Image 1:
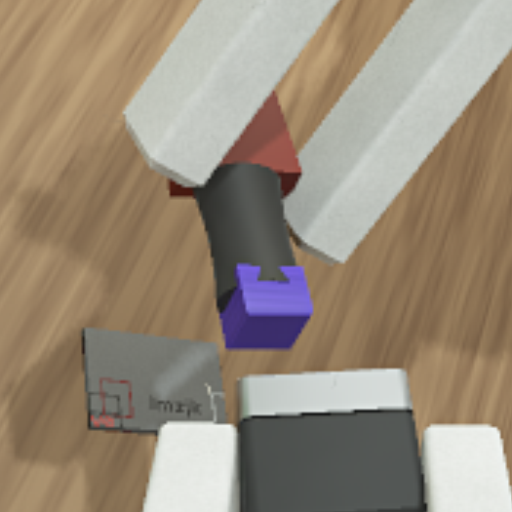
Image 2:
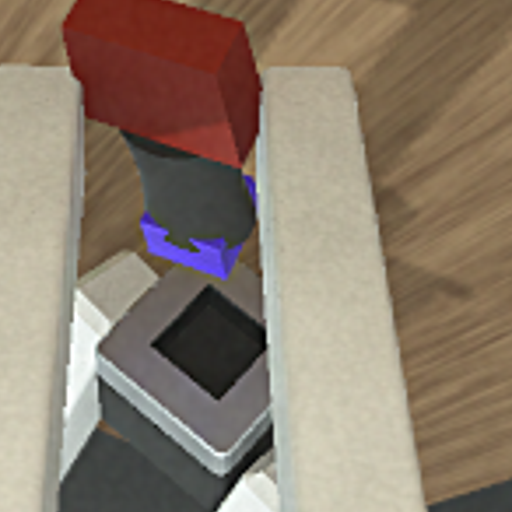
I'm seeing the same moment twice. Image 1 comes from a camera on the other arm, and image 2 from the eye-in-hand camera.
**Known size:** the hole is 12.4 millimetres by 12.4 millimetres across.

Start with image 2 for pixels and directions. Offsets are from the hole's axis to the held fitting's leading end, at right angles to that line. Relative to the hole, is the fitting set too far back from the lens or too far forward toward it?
Too far back from the lens, 7 mm.

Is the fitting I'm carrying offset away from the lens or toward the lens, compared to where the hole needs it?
It's offset away from the lens.

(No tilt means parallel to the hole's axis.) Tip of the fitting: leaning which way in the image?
Right

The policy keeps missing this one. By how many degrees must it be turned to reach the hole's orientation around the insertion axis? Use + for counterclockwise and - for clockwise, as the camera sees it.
-16°

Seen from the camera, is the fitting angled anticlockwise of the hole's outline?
Yes

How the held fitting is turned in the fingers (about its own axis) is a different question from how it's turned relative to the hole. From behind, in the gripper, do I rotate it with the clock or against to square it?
against
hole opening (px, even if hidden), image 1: (317, 416)
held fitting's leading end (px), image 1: (269, 332)
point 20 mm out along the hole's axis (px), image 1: (305, 311)
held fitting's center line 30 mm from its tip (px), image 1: (236, 183)
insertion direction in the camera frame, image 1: [0.11, 0.83, -0.54]
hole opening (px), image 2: (213, 341)
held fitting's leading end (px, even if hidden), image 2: (206, 232)
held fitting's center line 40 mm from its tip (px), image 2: (162, 66)
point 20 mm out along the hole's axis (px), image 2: (217, 276)
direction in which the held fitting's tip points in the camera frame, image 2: [0.12, 0.60, 0.79]
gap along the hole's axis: 19 mm
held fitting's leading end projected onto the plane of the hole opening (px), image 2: (203, 296)
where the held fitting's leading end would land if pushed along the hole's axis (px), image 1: (280, 433)
